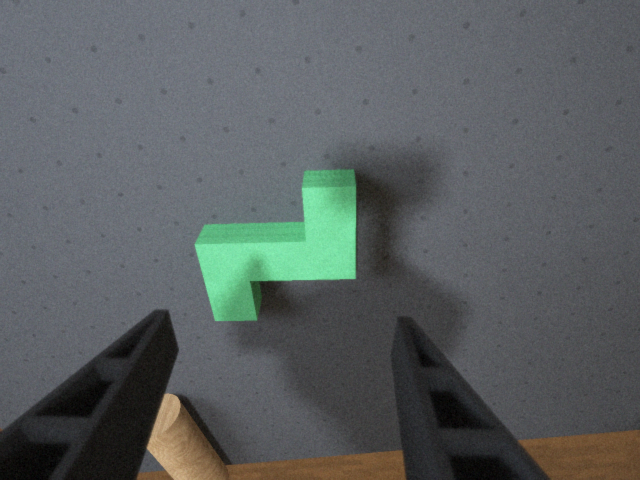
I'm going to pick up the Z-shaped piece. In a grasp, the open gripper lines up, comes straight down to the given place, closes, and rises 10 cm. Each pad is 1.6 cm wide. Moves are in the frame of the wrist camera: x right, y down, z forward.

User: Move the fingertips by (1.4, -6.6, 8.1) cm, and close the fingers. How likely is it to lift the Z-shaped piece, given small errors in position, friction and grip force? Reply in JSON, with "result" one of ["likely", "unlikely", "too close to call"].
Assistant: {"result": "too close to call"}

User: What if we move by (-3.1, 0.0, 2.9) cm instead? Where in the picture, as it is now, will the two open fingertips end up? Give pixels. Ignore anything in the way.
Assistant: (118, 311) and (291, 316)

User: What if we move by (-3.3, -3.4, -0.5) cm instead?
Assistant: (42, 209) and (273, 215)

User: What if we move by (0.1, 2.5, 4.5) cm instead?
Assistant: (218, 367) and (373, 371)

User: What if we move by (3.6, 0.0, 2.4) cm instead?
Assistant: (305, 314) and (486, 319)
